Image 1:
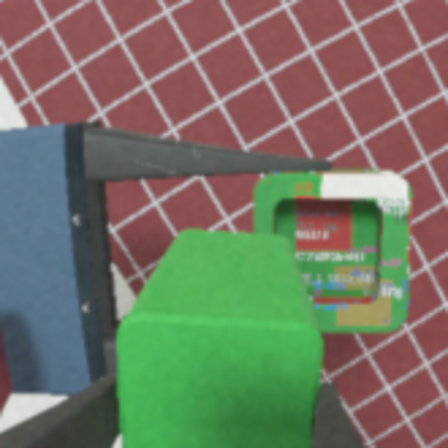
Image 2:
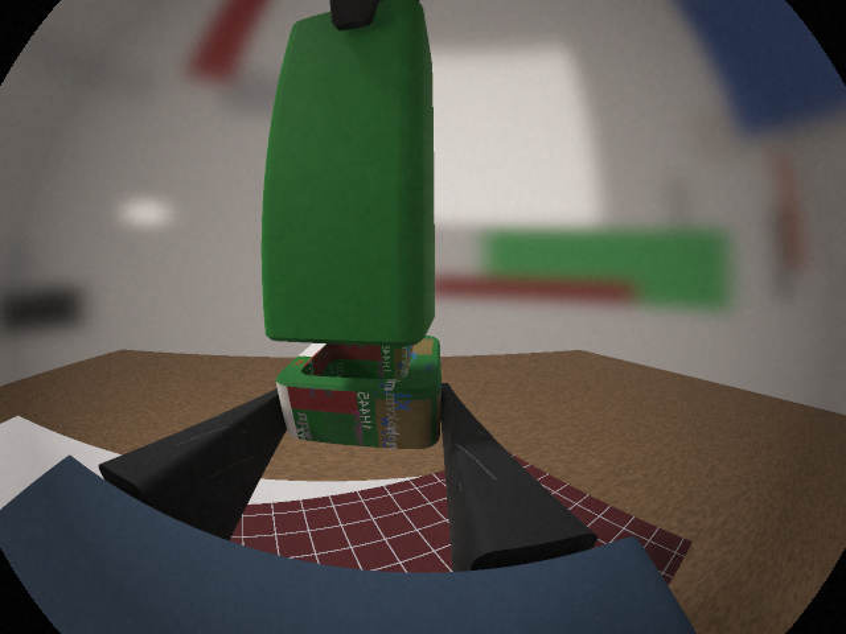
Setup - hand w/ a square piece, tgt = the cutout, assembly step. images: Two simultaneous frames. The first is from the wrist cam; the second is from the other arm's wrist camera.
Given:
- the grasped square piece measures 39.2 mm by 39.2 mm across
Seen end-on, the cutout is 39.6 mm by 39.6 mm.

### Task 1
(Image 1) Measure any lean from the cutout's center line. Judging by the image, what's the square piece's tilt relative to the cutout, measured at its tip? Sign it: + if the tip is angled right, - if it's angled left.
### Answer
-6°
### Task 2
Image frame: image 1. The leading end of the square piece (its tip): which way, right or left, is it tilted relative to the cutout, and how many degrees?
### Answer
Left, 6°
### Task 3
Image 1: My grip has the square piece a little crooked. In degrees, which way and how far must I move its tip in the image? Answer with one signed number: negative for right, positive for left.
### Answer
-6°
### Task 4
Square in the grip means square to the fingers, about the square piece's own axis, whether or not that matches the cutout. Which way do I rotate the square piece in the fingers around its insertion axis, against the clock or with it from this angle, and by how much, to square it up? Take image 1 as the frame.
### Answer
Against the clock, 4°
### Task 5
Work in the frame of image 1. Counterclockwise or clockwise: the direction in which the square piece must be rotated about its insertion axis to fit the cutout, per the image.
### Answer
counterclockwise
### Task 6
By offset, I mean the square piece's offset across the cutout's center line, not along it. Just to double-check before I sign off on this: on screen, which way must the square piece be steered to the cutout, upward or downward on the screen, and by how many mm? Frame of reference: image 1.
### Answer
Upward, 7.7 mm
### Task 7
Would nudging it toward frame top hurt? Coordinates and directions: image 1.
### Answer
No
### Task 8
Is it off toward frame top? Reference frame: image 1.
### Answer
No
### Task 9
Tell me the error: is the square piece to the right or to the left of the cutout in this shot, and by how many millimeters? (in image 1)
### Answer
To the left, 32.4 millimeters
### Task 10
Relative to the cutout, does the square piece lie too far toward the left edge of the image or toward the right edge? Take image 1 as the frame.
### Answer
It lies too far toward the left edge.
